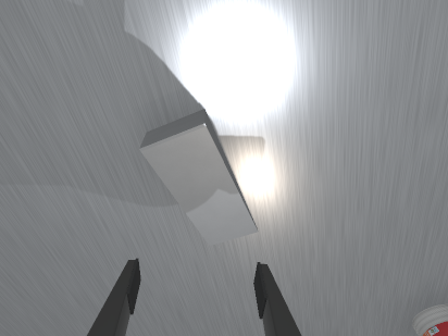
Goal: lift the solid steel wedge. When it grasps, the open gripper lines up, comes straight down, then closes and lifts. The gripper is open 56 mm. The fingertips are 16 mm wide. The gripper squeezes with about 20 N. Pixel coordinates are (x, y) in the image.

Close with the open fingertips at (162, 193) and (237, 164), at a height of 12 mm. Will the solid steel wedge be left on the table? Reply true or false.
false
